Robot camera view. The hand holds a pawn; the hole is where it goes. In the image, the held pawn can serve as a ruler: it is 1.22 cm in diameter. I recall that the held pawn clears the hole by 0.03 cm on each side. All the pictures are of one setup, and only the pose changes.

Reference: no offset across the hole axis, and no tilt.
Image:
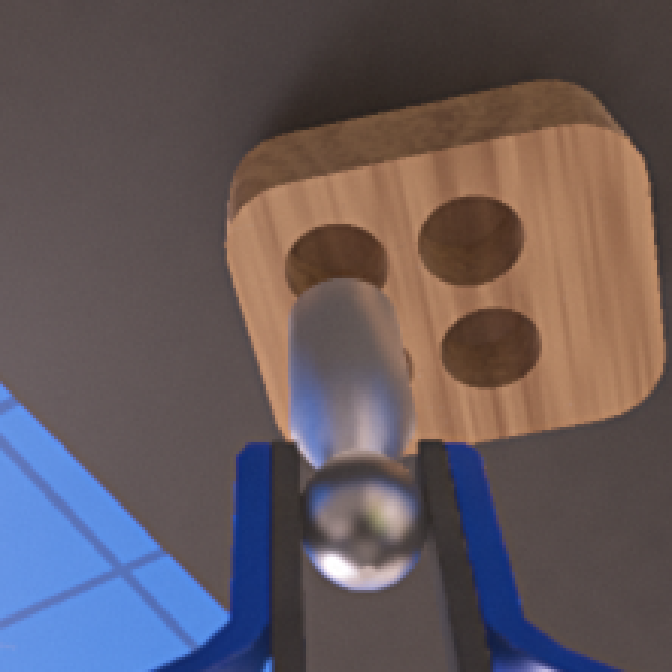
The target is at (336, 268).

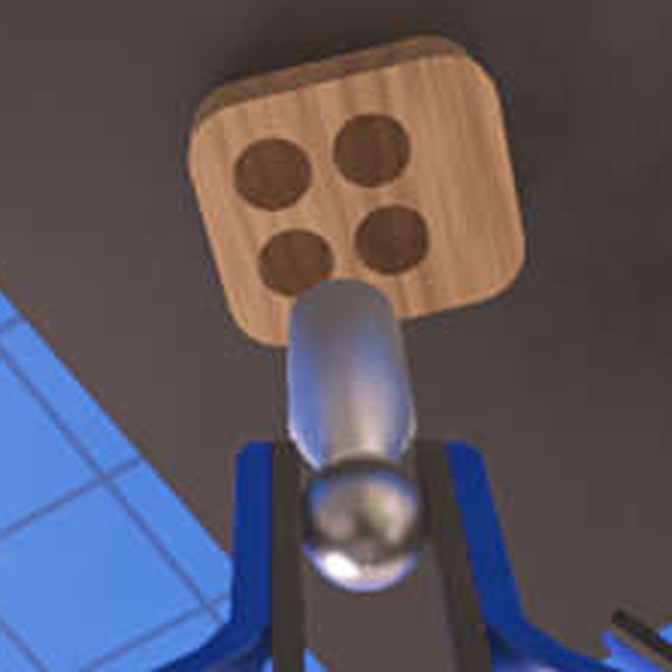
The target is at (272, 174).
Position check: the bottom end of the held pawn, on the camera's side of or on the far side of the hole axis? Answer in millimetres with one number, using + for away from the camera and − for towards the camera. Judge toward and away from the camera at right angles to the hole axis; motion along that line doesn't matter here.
-1.4

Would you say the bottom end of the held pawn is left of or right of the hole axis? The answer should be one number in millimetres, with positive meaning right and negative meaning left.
+6.0

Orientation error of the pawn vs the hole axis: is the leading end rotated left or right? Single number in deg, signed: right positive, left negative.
+3.4

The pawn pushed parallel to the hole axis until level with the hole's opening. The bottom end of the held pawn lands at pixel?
(308, 161)

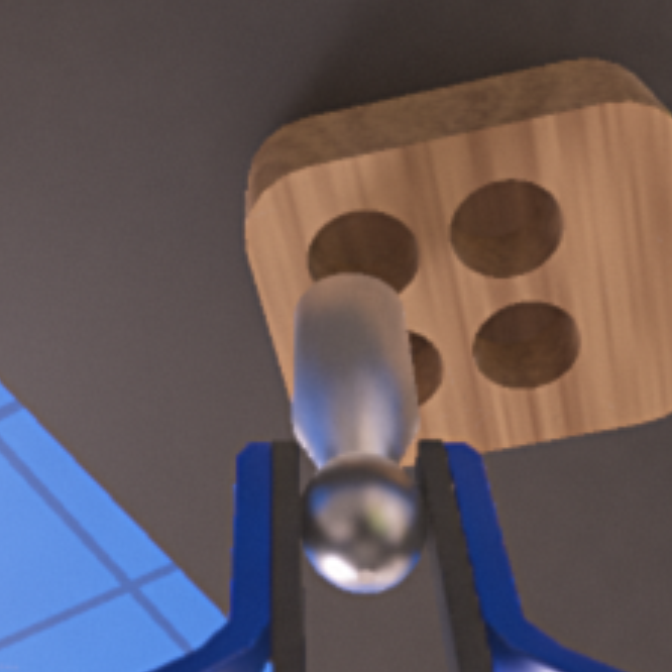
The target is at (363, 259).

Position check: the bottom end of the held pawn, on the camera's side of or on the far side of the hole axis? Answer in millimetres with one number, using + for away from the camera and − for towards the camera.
+4.1

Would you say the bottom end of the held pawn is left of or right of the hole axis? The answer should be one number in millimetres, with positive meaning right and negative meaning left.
-2.4

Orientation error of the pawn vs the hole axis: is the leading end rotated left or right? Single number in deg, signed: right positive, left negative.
+2.1

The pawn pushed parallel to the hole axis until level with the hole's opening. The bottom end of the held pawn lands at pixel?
(346, 292)

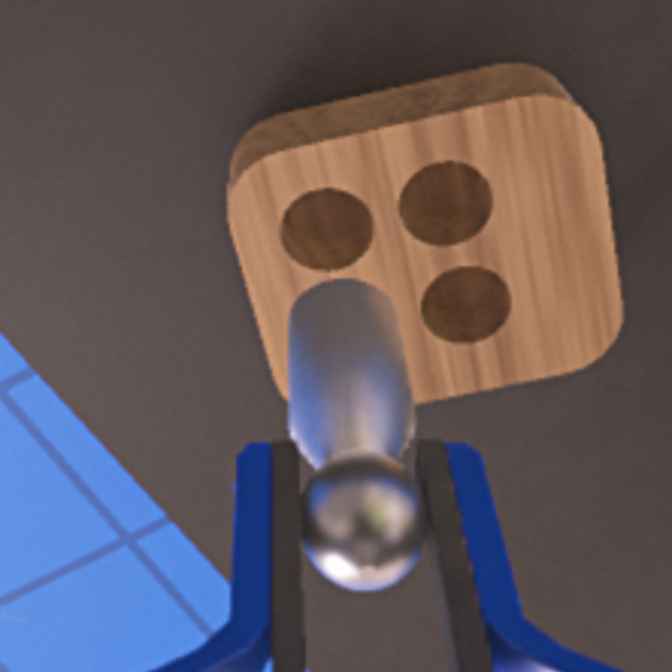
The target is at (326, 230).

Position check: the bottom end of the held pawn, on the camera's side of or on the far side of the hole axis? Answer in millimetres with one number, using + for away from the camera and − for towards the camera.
-1.9

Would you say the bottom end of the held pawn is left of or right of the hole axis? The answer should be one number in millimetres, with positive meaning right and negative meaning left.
+0.3

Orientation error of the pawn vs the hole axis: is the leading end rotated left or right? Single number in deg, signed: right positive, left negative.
+1.3

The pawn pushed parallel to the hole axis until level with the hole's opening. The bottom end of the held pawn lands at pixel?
(327, 218)

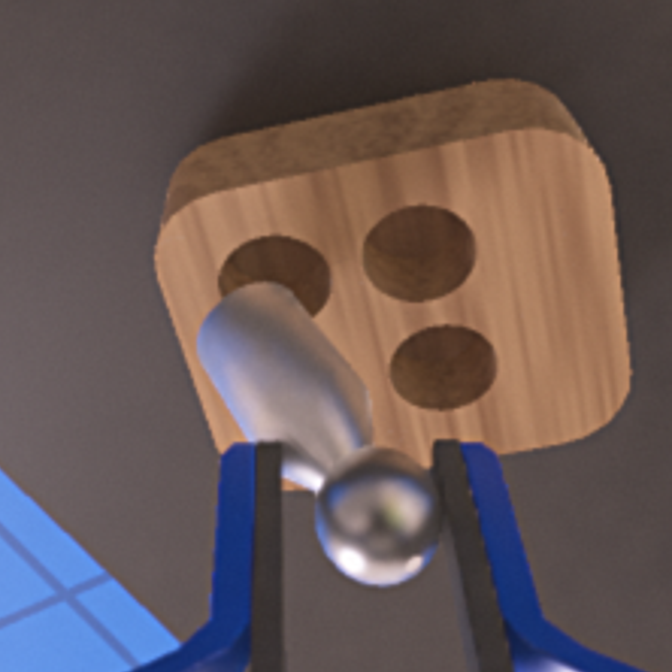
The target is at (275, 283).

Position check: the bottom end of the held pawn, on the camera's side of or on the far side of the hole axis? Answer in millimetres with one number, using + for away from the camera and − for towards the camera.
+2.6

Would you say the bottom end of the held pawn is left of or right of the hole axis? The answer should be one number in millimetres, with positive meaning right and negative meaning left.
-3.0

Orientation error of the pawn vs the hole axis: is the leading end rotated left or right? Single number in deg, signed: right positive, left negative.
-26.4

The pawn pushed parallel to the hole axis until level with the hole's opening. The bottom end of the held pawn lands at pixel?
(247, 302)

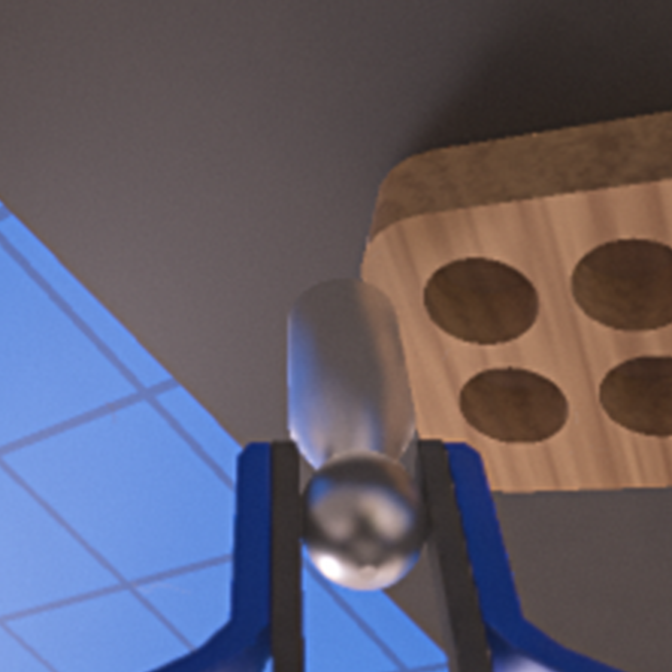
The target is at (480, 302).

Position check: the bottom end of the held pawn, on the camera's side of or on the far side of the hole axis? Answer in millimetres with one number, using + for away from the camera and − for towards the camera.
+1.6

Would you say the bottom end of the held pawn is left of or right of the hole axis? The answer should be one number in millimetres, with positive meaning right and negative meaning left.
-14.7

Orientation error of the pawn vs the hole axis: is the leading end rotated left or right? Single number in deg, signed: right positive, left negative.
-12.6

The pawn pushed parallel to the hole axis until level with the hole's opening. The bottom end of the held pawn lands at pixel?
(349, 289)

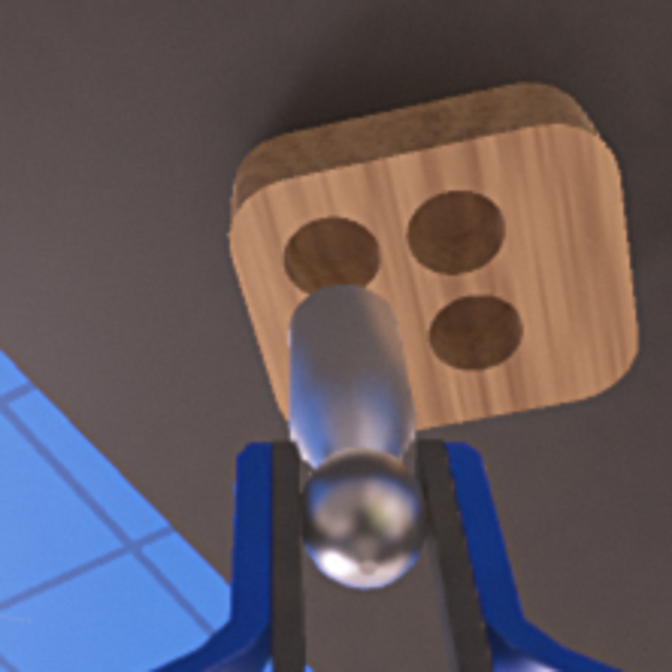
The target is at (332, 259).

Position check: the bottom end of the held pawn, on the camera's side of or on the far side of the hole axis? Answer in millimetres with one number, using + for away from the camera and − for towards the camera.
-3.0

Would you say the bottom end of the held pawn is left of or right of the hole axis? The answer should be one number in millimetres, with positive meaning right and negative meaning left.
+0.5

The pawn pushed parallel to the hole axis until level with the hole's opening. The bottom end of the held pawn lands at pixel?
(333, 238)

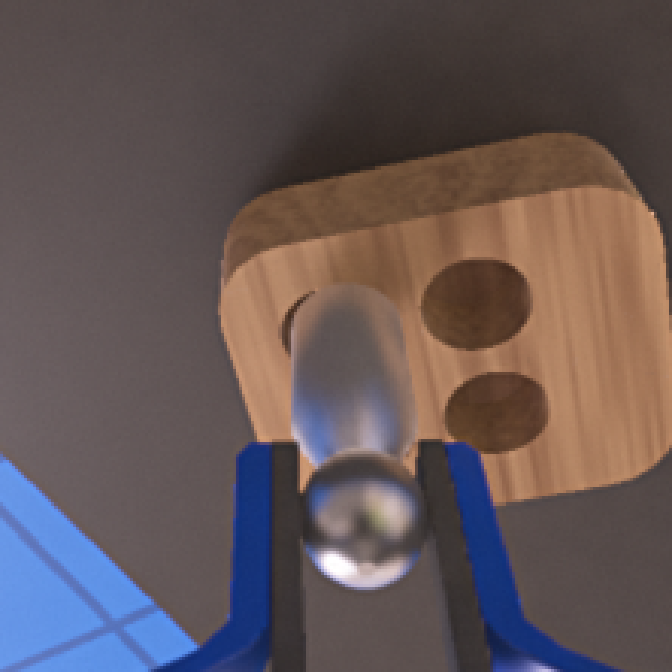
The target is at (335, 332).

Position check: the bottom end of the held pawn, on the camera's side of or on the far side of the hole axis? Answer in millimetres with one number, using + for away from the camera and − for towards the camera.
-2.8

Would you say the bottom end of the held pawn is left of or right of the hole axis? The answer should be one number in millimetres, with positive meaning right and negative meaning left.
+1.2

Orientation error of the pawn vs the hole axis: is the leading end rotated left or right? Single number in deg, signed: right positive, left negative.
+0.7

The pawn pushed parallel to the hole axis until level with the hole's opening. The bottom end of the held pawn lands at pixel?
(344, 311)
